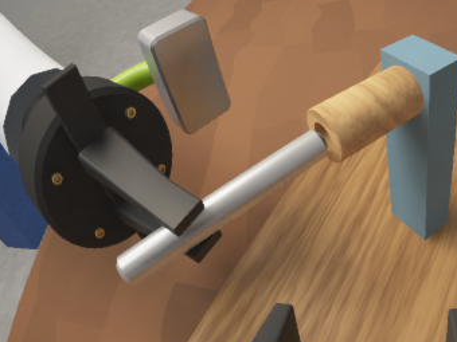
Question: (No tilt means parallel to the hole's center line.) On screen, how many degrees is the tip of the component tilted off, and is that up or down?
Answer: 2°, up

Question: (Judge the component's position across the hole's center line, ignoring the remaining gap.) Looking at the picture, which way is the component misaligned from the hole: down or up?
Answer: Down
